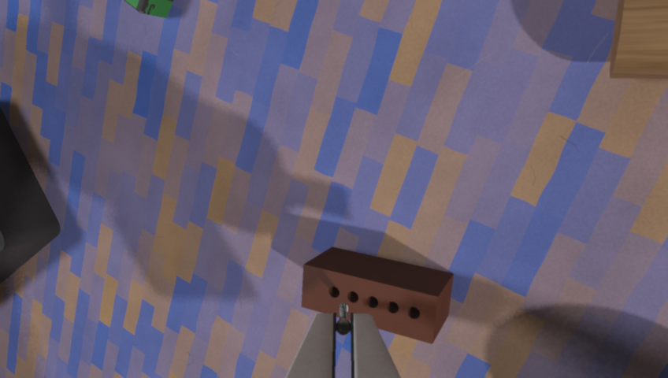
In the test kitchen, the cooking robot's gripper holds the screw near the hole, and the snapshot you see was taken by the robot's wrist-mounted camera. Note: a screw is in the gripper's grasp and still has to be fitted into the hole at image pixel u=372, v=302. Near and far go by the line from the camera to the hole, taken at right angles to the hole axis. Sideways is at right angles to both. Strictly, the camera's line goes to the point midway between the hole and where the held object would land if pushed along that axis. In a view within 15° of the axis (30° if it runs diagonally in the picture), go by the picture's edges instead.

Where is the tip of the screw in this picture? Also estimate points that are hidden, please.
(343, 306)

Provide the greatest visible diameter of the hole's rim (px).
13

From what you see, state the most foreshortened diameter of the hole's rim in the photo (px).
11

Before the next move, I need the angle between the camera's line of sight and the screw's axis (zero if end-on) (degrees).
17

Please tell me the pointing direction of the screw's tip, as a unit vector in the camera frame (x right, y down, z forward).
[0.02, -0.07, 1.00]

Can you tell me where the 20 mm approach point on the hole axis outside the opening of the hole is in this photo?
(350, 324)

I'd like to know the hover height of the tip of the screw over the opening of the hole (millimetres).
7.4

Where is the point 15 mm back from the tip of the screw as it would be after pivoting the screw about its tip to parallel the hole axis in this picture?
(324, 323)

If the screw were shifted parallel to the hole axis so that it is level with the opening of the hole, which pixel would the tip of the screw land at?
(351, 299)

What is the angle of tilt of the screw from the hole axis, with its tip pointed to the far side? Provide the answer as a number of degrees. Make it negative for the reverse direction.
22

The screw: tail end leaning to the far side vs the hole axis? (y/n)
no

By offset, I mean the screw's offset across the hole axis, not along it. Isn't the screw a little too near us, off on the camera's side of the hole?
No

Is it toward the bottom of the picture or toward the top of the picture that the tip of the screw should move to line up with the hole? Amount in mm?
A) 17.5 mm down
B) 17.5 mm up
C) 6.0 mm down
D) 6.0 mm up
C

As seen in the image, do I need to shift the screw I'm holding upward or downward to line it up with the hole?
downward
